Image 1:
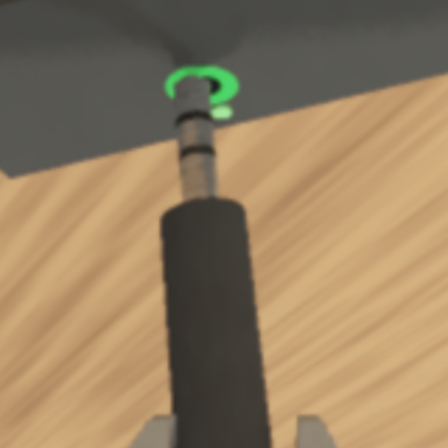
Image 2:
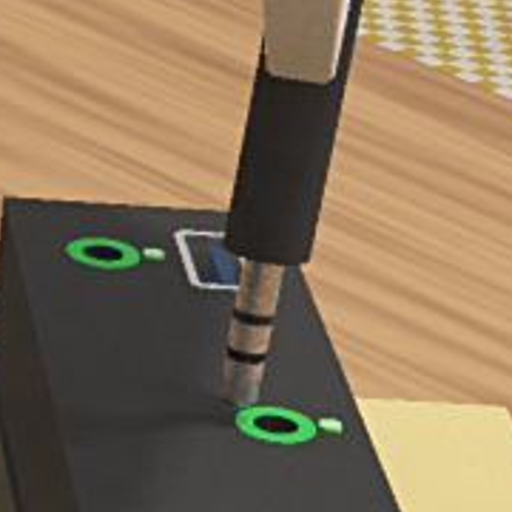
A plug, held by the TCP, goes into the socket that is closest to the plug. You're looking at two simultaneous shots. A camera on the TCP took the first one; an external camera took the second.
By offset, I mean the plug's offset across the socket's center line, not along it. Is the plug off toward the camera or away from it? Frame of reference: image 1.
toward

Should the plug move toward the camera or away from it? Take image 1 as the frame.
away

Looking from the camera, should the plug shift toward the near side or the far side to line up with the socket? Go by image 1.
Far side

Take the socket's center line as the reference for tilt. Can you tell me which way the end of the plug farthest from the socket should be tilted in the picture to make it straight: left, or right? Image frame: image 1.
Left

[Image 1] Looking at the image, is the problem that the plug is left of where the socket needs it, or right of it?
It's left of it.

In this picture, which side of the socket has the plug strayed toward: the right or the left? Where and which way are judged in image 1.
It has strayed toward the left.

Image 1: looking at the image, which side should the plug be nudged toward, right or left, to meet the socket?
right
